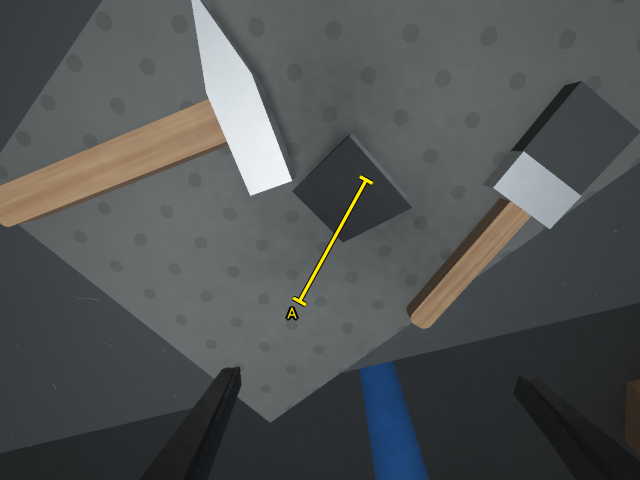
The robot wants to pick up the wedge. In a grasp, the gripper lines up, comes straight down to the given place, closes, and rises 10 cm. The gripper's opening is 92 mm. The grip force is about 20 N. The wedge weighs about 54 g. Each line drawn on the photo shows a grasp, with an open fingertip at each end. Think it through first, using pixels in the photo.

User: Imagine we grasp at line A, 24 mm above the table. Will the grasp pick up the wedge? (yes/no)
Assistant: Open fingertips: [299, 301] and [366, 179]
Way in: a finger hits the wedge at [378, 178].
Answer: no
